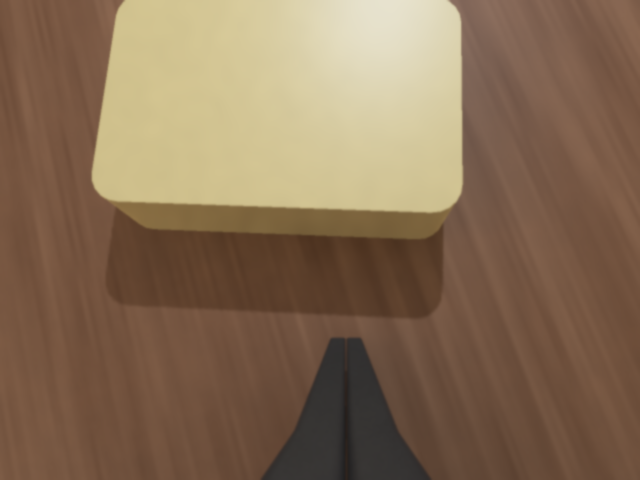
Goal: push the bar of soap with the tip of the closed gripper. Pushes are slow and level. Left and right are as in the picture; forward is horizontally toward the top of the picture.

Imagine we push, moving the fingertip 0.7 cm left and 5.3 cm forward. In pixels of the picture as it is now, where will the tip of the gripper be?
[315, 139]

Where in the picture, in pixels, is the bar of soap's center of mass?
[285, 118]

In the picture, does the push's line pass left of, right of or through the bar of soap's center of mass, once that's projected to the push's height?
Right of it

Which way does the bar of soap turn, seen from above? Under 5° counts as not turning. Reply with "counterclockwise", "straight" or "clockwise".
counterclockwise
